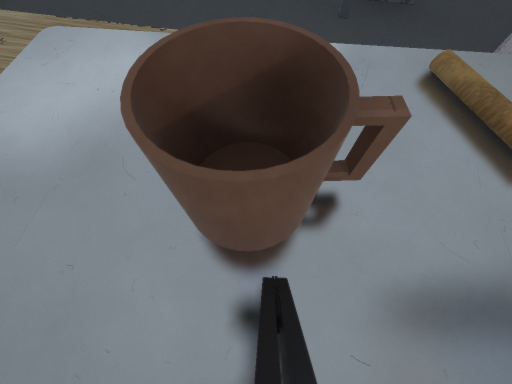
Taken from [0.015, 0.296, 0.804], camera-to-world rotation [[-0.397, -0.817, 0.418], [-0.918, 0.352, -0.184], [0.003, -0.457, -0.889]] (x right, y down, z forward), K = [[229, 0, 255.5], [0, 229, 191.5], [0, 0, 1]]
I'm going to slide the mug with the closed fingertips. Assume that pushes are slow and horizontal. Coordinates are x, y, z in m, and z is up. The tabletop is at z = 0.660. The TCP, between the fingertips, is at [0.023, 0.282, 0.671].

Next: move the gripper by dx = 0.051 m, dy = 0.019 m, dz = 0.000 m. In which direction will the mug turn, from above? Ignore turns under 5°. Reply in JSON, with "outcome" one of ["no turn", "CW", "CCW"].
{"outcome": "CW"}

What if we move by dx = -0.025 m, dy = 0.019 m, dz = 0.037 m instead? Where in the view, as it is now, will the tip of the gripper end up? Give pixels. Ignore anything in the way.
[262, 371]
